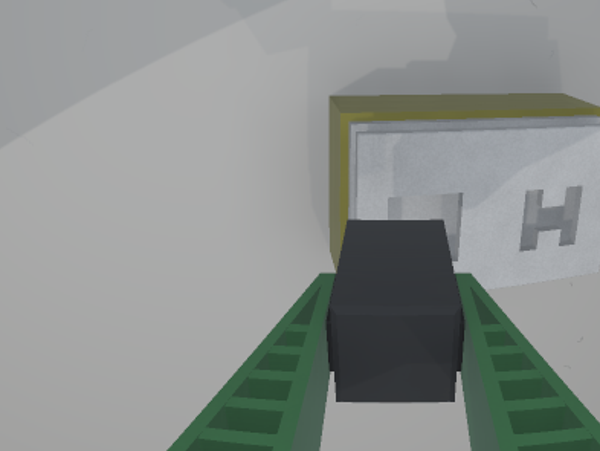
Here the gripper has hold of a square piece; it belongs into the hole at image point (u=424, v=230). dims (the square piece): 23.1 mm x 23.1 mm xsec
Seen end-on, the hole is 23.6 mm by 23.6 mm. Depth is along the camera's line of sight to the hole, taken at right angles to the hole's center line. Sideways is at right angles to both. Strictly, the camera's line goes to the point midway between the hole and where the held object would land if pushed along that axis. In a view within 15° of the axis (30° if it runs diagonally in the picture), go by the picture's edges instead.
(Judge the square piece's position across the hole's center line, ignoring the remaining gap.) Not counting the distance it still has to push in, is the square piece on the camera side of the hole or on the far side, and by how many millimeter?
On the camera side, 14 mm.
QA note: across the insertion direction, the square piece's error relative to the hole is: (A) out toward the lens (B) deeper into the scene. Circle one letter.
A
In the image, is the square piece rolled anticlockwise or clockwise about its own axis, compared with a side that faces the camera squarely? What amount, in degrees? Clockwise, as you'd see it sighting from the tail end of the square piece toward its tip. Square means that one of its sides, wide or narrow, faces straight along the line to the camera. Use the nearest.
0°
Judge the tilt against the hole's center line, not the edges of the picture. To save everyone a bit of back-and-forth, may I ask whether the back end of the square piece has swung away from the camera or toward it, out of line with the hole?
Toward
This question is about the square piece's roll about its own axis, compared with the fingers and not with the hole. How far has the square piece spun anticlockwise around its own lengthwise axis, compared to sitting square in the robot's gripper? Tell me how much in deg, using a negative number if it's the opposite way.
0
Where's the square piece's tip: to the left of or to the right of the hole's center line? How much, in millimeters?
Left, 11 mm
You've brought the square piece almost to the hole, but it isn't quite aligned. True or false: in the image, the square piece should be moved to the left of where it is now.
False
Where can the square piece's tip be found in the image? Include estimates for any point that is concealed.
(395, 260)
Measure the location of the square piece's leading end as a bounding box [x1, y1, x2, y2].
[352, 222, 438, 295]
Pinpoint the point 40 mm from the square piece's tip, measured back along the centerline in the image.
(395, 356)
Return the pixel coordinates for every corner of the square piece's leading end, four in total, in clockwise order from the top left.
(352, 222), (438, 222), (435, 295), (354, 295)
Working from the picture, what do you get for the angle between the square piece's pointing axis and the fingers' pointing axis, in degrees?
0°
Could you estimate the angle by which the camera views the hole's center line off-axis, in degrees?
29°
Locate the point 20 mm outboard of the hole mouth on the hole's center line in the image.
(444, 259)
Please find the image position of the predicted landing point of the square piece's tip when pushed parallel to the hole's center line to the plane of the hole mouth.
(371, 214)
